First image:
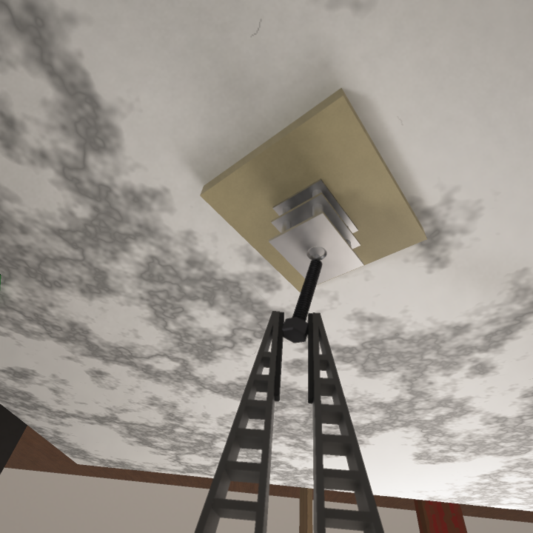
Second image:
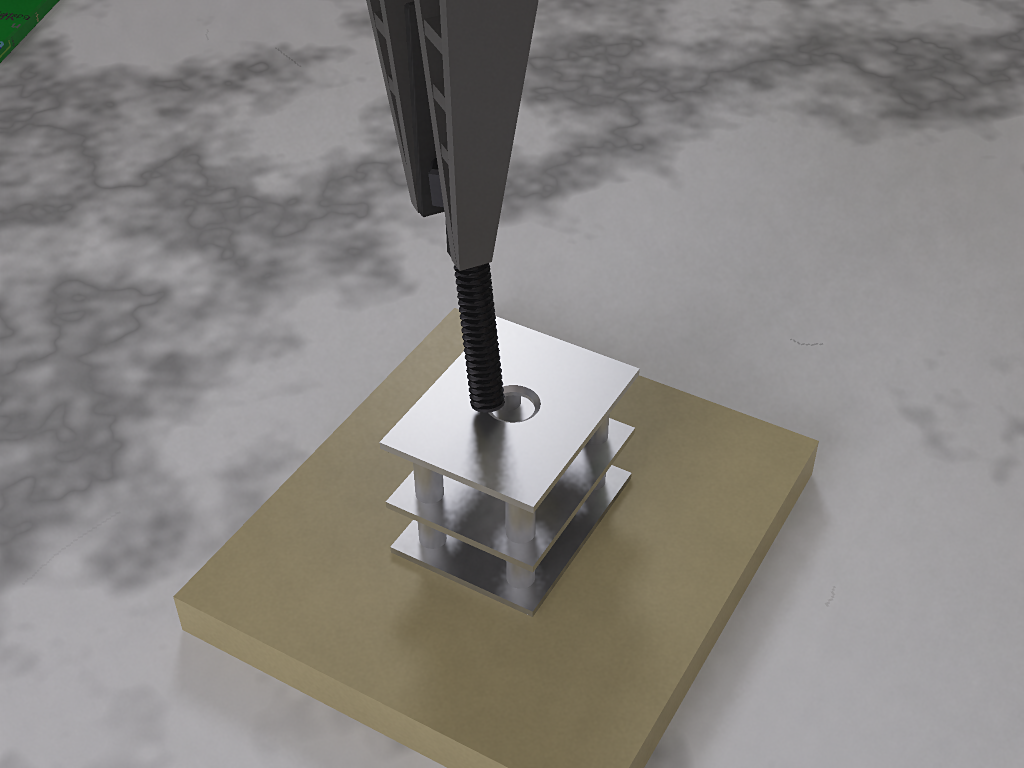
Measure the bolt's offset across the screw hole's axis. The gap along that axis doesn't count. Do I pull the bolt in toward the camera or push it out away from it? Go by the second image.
Push it out away from the camera, 2.0 mm.
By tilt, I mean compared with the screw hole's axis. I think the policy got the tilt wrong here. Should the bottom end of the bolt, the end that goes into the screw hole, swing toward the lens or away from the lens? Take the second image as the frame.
away
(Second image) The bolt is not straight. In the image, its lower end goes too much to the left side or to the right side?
right
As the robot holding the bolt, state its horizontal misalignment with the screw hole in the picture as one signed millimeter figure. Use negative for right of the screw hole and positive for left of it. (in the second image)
+4.2 mm
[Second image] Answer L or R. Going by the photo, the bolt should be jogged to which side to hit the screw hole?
R
